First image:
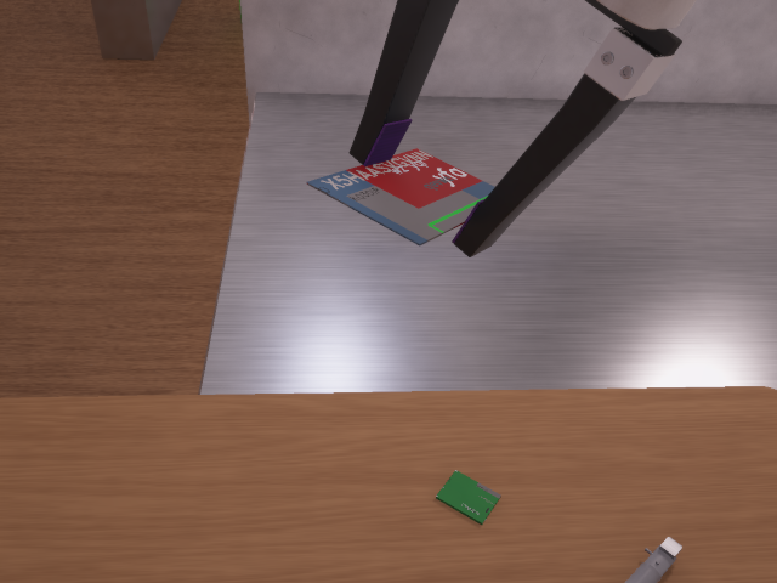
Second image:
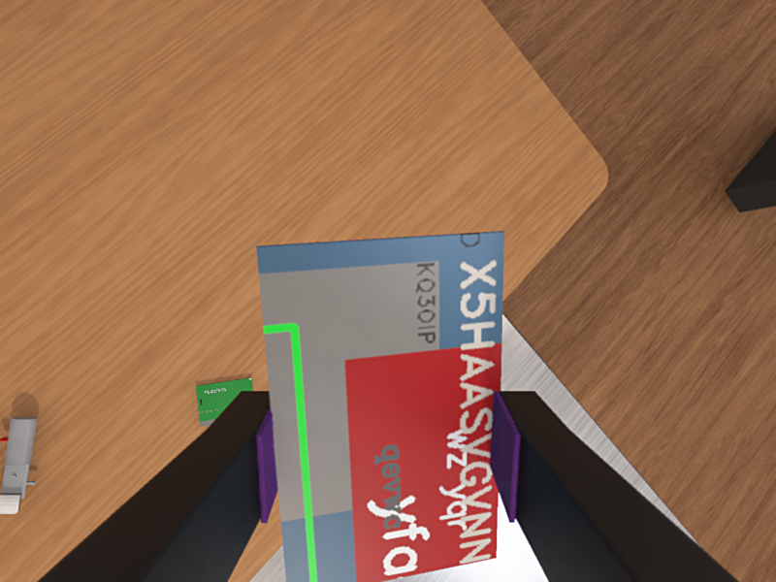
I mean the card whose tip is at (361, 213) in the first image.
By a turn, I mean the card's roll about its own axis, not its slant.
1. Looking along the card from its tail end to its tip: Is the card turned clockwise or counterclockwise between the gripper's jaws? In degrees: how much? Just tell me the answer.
clockwise, 13°

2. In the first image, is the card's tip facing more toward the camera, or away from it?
toward

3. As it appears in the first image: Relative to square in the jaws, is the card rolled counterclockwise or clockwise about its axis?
counterclockwise

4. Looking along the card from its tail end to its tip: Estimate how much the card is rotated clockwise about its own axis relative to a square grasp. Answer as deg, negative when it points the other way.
+13

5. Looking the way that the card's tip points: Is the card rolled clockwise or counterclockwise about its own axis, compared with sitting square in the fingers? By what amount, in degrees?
clockwise, 13°
